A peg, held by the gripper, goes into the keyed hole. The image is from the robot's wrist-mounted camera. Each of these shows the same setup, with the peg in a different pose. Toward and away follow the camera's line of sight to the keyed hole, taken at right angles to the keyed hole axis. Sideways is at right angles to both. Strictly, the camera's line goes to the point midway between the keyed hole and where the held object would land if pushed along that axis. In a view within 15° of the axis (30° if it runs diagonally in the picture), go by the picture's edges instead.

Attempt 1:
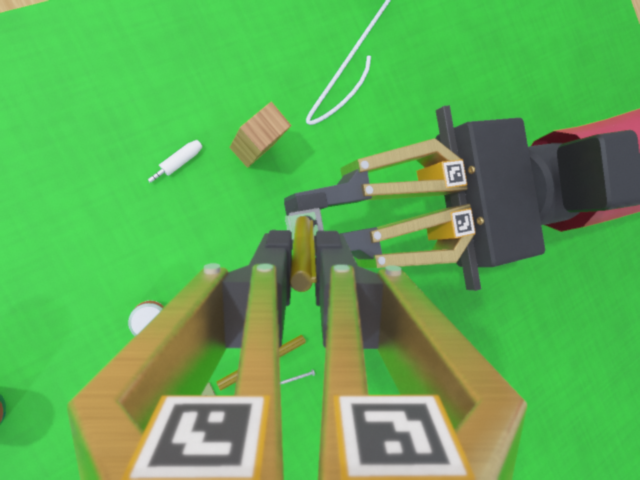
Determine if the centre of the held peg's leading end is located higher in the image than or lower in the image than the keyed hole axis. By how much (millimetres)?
0.1 mm higher
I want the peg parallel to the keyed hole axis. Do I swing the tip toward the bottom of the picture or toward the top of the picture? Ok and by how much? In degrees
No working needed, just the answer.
18 degrees down
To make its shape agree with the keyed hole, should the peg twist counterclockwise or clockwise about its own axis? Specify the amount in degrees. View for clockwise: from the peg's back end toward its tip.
2 degrees counterclockwise
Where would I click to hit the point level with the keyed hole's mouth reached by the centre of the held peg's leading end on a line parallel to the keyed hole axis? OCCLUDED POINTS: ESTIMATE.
(302, 223)
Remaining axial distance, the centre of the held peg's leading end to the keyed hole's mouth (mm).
Hard to tell from nearly end-on: roughly 2 to 26 mm. A look from the side would help.

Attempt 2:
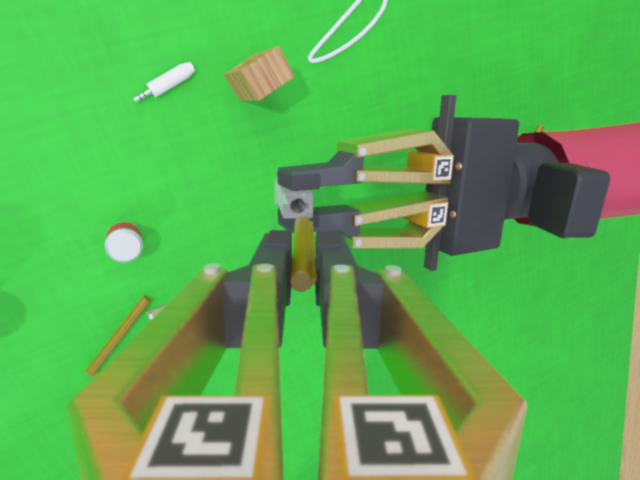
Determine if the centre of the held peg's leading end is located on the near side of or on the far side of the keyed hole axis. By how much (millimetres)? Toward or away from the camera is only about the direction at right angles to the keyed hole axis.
3.9 mm to the far side
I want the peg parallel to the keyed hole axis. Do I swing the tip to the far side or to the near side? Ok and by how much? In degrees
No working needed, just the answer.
4 degrees to the near side
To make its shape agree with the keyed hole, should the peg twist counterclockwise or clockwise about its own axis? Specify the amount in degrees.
0 degrees
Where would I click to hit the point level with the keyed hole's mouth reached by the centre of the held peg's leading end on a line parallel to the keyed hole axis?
(298, 213)
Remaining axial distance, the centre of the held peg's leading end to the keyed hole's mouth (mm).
Hard to tell from nearly end-on: roughly 16 to 41 mm. A look from the side would help.

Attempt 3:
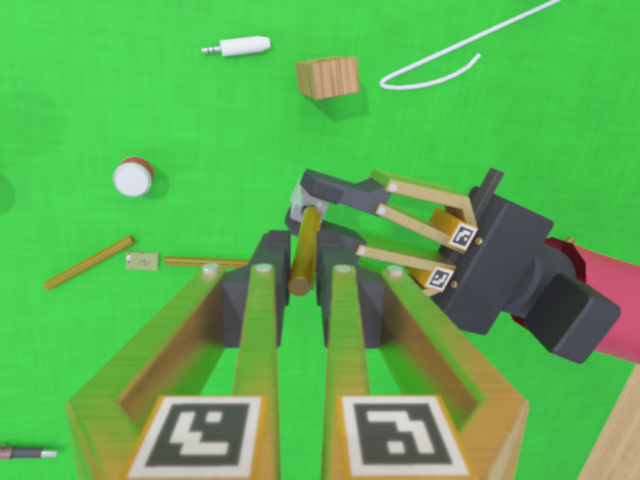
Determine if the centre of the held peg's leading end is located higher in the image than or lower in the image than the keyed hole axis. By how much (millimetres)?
2.2 mm higher
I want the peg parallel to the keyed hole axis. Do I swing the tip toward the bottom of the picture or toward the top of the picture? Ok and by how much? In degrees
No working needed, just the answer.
5 degrees down
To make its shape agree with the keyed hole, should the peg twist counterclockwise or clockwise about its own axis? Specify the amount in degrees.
22 degrees clockwise
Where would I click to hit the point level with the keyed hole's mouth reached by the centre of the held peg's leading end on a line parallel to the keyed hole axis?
(311, 208)
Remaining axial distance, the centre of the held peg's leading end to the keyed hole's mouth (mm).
Hard to tell from nearly end-on: roughly 7 to 31 mm. A look from the side would help.

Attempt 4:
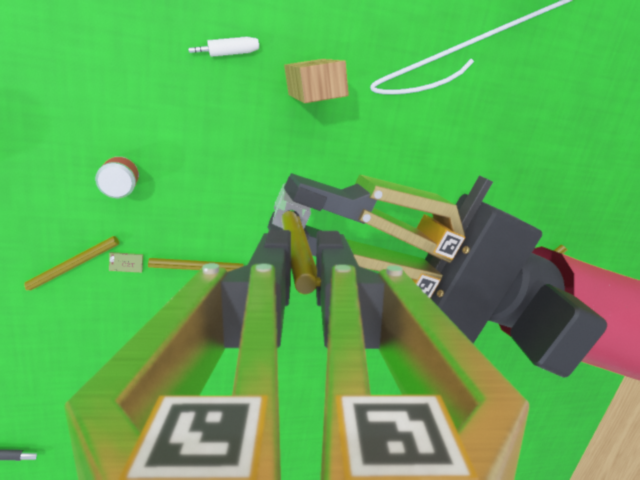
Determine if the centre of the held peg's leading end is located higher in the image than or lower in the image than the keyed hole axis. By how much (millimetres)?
1.7 mm higher
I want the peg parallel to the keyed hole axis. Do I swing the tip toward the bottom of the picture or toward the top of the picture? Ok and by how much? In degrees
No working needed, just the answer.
3 degrees down
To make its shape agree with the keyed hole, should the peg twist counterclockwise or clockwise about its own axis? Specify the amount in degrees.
23 degrees clockwise
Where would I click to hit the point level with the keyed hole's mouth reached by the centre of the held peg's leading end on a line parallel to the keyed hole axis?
(289, 215)
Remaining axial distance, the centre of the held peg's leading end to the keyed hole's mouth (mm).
Hard to tell from nearly end-on: roughly 2 to 26 mm. A look from the side would help.
